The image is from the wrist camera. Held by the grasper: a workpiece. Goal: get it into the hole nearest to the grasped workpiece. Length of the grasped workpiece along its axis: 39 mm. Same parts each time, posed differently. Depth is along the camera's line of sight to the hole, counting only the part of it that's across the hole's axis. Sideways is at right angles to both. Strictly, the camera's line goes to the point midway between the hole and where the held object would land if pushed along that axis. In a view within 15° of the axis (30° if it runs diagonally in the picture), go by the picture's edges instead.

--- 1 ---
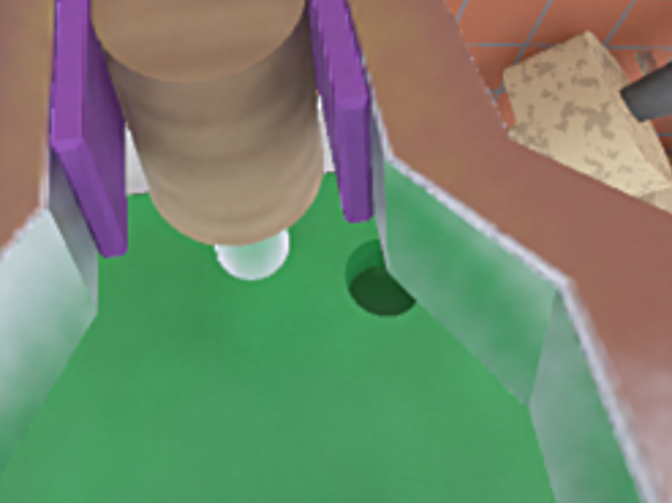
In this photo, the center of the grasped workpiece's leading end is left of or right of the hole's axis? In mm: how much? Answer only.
left, 13.2 mm
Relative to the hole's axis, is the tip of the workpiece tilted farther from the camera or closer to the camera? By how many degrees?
closer, 2 deg
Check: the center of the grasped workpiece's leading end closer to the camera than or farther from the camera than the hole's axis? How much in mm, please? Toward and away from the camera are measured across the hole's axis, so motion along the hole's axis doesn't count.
closer, 1.0 mm
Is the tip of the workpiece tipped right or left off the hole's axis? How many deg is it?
0 deg
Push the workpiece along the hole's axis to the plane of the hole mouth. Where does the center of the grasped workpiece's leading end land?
(264, 295)

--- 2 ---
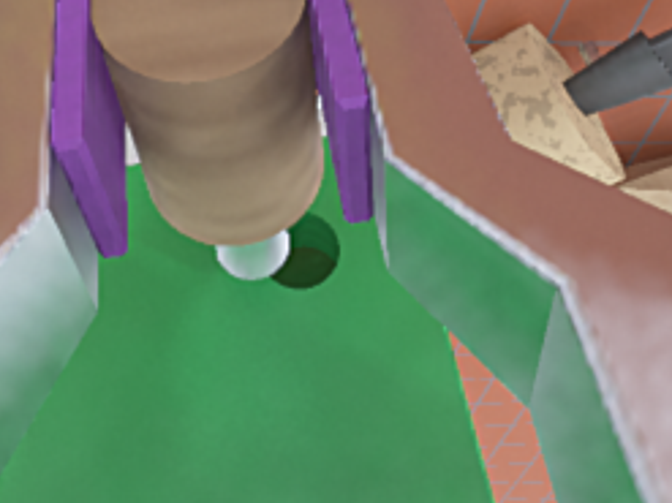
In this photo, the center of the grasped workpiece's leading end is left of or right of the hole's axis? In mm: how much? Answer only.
left, 4.6 mm
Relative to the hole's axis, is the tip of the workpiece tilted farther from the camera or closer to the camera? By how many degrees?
farther, 2 deg
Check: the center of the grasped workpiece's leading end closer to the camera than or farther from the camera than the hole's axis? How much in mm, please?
closer, 0.4 mm
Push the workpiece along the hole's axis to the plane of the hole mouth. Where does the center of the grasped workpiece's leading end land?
(255, 260)

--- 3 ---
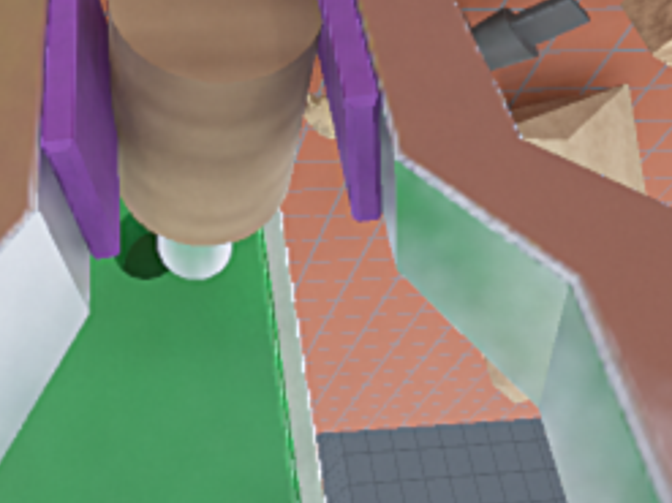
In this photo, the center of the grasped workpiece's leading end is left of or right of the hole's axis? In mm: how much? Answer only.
right, 4.5 mm
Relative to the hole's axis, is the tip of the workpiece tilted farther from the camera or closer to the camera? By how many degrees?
0 deg
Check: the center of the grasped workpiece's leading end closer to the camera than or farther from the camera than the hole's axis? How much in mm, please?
closer, 7.3 mm
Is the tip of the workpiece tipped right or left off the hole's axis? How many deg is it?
left, 11 deg
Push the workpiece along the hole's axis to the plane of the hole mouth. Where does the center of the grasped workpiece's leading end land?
(208, 284)

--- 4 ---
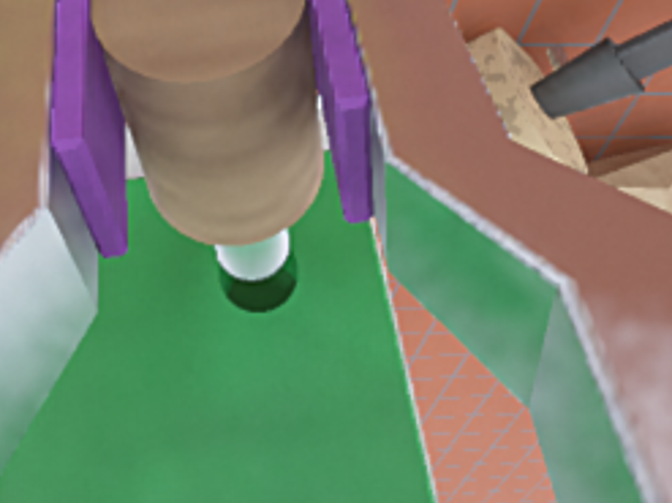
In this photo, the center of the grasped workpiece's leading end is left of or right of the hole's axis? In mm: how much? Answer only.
0.0 mm
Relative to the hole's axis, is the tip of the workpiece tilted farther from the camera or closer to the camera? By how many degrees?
0 deg
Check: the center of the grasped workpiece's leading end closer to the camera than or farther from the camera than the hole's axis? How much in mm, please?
0.0 mm
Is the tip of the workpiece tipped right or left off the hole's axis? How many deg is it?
0 deg
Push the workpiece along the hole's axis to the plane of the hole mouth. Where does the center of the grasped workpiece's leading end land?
(258, 271)

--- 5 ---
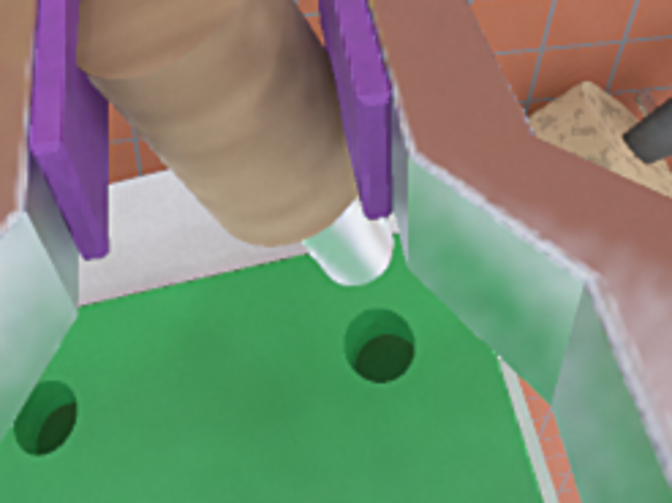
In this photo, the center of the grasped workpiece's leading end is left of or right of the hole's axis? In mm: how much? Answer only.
right, 1.5 mm
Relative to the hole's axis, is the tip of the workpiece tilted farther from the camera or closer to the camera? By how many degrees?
closer, 5 deg
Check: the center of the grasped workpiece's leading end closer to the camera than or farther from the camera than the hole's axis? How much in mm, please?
closer, 3.8 mm
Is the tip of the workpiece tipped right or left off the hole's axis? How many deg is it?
right, 10 deg
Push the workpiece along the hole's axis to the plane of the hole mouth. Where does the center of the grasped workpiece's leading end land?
(404, 372)

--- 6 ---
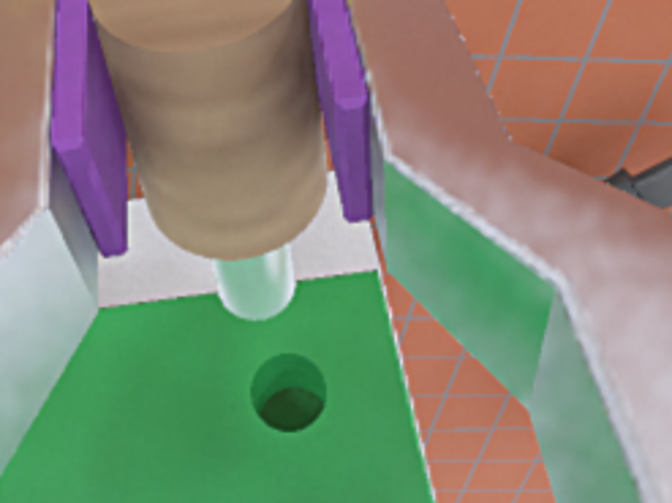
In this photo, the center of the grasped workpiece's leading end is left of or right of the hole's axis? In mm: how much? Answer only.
left, 1.1 mm
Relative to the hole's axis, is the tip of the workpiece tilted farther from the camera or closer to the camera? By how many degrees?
0 deg
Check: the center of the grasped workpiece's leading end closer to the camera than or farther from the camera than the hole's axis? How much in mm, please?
closer, 1.2 mm
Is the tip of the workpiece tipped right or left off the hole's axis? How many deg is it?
0 deg
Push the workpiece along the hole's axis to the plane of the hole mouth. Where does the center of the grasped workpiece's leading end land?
(280, 405)

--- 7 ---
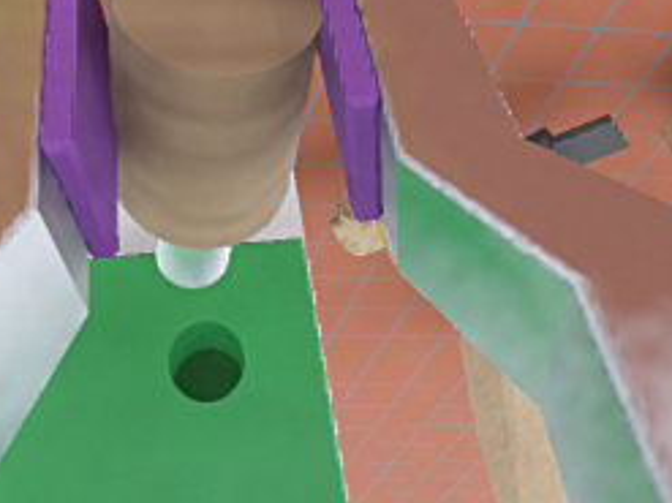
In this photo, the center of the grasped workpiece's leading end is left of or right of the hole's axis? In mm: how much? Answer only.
0.0 mm
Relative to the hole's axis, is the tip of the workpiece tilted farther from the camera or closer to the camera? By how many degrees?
0 deg
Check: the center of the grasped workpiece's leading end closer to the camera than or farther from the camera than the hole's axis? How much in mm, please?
farther, 3.2 mm
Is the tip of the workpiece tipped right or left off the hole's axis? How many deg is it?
left, 7 deg
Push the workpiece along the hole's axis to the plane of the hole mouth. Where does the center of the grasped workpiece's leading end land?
(202, 330)
